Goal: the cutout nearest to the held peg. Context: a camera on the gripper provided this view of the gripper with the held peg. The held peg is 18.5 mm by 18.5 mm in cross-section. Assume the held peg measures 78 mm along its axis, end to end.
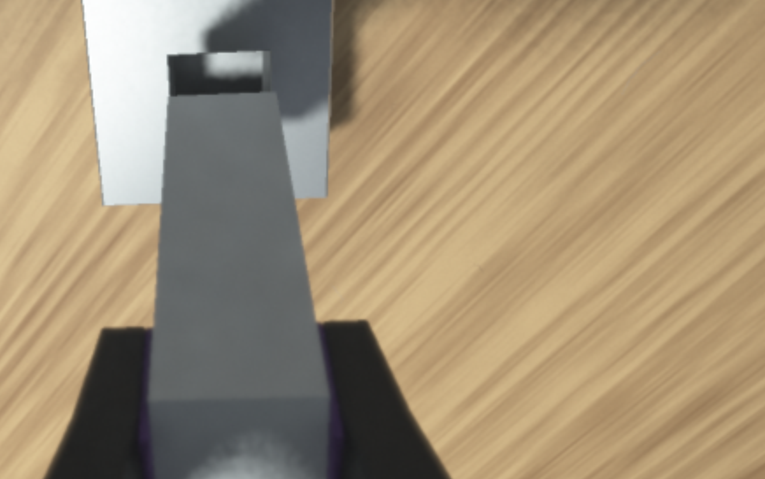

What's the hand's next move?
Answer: It's lined up and straight, so guide it straight in.
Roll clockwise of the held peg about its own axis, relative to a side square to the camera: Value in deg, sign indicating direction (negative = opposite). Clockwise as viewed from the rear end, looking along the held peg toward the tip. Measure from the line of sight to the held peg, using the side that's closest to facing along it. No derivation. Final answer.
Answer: +1
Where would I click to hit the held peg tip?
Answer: (223, 142)
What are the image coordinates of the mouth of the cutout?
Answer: (220, 100)
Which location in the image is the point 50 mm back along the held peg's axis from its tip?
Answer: (231, 310)
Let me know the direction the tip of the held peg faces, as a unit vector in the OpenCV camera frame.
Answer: [0.03, -0.52, 0.86]
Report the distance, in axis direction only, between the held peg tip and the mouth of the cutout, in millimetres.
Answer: 19 mm
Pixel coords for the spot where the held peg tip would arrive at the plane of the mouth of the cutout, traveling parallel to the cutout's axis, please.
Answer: (220, 99)
